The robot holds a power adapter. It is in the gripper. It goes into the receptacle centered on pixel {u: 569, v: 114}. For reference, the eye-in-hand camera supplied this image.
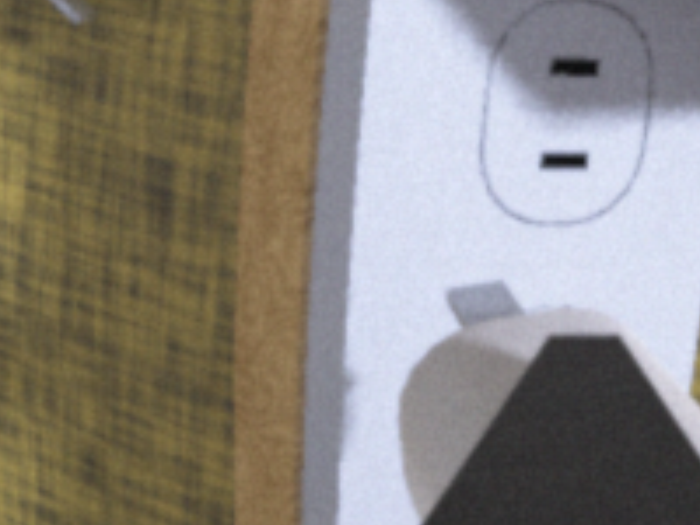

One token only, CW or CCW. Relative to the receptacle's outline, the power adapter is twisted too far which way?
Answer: CCW

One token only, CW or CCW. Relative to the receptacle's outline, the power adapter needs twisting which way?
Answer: CW

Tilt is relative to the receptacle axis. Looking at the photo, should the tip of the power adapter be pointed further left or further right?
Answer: It should be pointed further left.

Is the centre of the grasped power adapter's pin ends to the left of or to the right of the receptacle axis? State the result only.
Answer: left

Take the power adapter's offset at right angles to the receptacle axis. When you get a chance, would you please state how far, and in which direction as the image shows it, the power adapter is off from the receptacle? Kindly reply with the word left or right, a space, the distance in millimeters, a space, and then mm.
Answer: left 23.4 mm

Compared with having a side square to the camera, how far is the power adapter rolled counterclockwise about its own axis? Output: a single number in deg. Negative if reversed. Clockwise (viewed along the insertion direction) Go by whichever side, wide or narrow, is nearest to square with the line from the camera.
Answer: -23

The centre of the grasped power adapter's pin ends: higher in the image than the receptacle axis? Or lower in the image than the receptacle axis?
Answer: lower

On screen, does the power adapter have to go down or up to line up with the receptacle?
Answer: Up
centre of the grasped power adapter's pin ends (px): (475, 339)
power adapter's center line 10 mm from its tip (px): (502, 386)
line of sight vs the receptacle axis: 30 degrees
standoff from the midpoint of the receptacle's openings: 23.5 mm
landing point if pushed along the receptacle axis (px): (407, 268)
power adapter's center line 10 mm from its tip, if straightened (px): (513, 377)
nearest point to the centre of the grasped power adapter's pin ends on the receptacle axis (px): (662, 156)
